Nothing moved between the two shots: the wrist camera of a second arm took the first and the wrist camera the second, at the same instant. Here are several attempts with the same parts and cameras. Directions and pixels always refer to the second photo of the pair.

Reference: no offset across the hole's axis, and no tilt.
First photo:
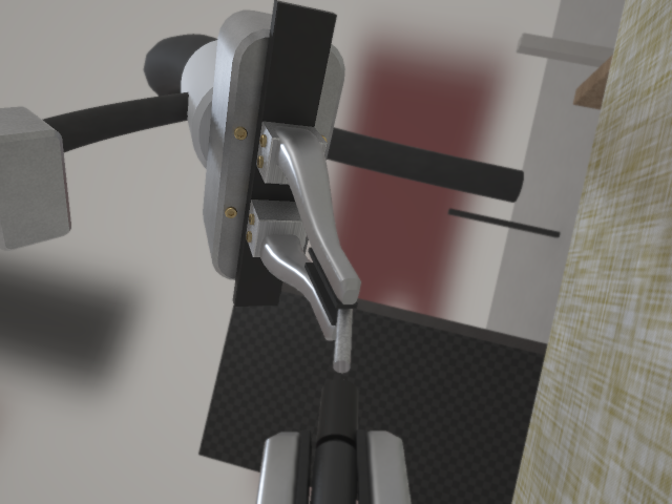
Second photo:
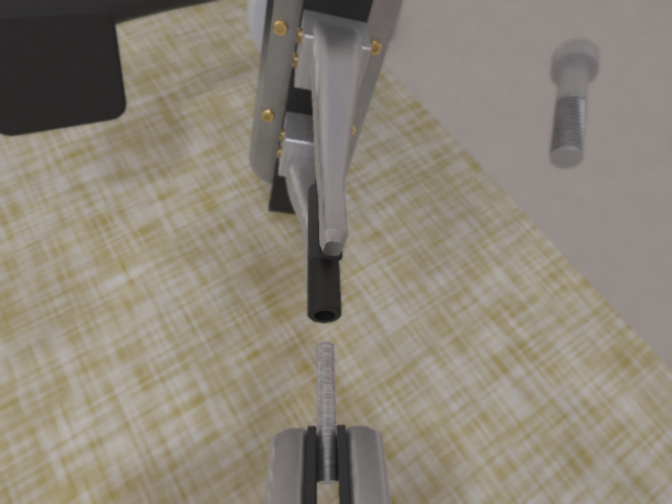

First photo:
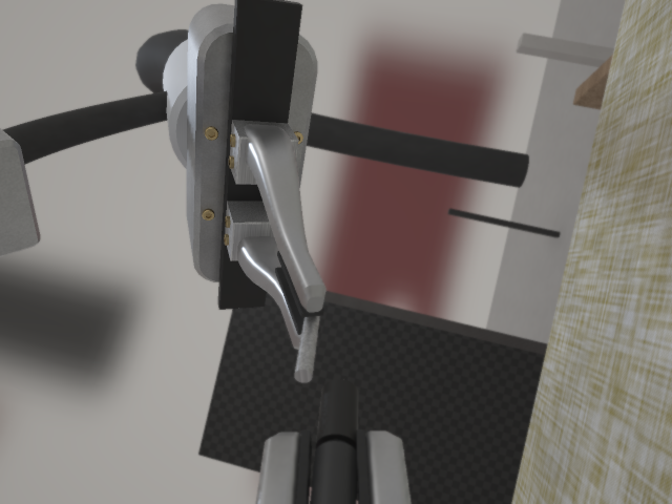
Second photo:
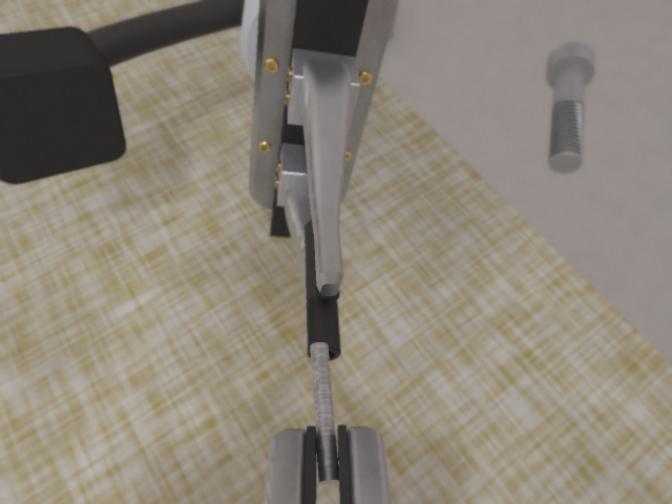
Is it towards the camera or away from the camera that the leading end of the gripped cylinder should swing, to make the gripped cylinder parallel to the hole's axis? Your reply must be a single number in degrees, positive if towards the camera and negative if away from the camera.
0.2
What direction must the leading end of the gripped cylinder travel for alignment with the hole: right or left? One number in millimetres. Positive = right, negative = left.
1
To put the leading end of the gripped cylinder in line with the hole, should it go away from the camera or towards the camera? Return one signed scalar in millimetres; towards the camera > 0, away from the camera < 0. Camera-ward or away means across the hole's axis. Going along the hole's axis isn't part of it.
-9
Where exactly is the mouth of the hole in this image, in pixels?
(324, 355)
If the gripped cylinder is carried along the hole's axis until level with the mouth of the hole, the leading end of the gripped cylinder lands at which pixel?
(318, 339)

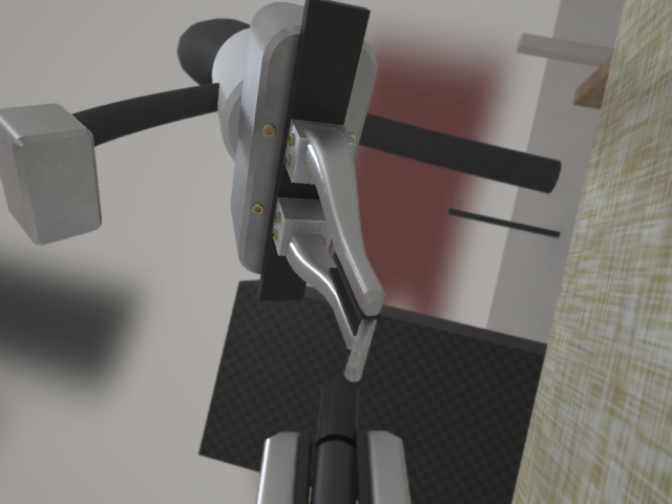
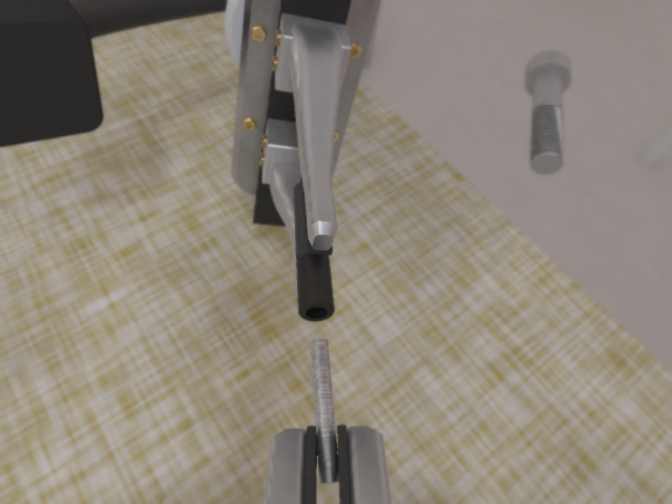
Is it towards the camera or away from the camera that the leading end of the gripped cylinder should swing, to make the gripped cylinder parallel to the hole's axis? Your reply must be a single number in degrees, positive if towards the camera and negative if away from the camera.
-10.7
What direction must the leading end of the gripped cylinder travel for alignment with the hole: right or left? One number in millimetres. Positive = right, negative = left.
0
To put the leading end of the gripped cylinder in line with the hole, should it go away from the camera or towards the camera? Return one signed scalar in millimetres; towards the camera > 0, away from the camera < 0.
3
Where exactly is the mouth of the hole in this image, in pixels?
(316, 313)
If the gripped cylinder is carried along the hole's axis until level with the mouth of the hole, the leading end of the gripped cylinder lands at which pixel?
(317, 319)
